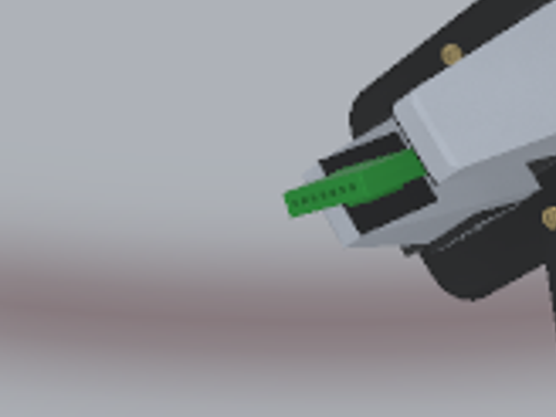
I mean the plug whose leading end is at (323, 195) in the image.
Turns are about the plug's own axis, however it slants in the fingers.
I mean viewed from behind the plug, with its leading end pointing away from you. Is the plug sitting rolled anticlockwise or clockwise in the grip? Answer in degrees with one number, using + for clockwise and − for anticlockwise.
-15

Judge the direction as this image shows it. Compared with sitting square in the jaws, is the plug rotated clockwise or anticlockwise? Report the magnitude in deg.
Clockwise, 15 degrees

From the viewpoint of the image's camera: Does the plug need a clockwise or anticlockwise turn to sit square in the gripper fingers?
Anticlockwise
